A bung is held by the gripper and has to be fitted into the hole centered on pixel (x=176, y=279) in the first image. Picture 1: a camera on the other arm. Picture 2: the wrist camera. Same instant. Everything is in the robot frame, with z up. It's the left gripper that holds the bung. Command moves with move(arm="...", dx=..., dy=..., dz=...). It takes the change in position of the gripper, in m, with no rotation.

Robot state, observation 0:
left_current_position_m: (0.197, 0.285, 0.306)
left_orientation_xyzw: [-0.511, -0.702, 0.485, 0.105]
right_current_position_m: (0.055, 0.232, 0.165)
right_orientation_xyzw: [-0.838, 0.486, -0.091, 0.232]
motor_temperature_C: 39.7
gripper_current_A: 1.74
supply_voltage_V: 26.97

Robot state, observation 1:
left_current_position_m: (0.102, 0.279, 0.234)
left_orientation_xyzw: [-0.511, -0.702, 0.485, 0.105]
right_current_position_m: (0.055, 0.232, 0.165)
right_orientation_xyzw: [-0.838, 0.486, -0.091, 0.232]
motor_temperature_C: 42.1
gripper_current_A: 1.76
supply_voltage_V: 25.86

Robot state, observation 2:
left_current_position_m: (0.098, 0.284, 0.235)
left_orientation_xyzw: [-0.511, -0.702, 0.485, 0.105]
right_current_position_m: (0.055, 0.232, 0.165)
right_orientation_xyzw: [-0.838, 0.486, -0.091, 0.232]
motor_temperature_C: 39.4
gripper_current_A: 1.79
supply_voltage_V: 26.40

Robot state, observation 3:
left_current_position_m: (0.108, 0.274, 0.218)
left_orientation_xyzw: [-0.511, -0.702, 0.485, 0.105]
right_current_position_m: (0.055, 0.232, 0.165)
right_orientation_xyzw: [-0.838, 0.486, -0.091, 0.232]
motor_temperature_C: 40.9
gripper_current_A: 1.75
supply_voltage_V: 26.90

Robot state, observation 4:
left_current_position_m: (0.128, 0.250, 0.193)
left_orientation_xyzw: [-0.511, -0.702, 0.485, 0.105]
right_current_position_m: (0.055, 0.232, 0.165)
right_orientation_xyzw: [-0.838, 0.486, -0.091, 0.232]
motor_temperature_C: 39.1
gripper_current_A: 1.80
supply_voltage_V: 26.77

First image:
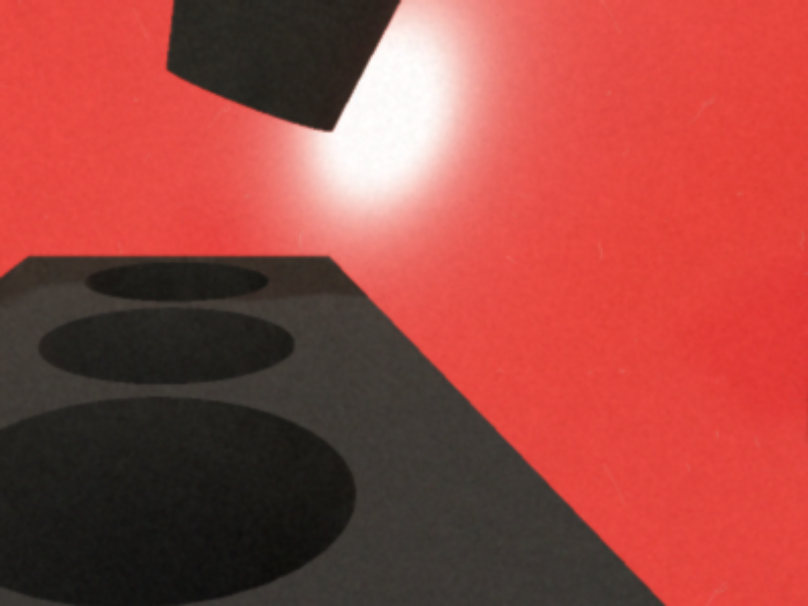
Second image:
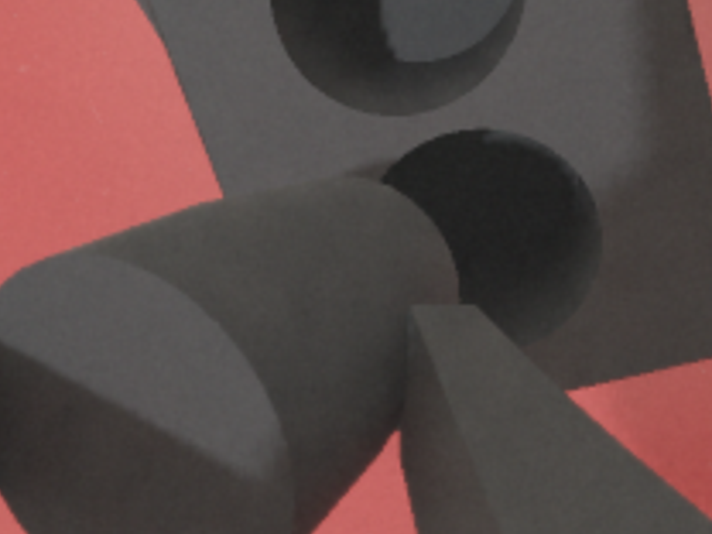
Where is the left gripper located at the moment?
(0.128, 0.250, 0.193)
